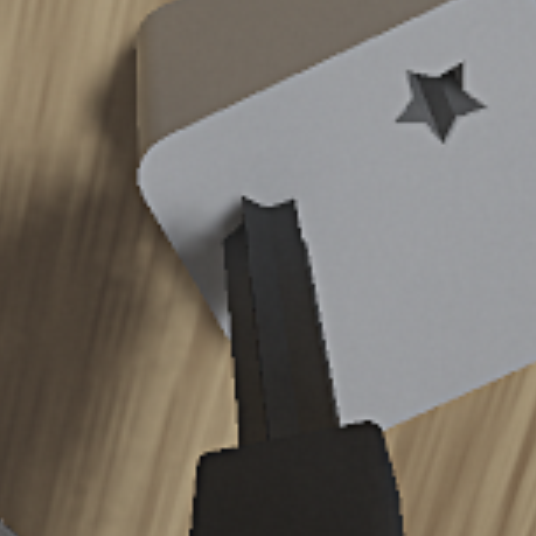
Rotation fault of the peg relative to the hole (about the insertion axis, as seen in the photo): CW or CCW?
CW
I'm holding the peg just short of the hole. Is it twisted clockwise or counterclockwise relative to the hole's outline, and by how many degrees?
Clockwise, 12 degrees.
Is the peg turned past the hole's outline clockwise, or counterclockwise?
clockwise
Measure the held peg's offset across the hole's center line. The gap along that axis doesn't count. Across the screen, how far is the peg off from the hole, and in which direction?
24.3 mm to the left
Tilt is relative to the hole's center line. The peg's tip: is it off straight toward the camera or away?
Away, by 4°.
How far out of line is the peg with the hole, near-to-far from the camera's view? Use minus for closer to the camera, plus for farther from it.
+10.0 mm
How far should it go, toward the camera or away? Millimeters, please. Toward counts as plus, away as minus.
+10.0 mm
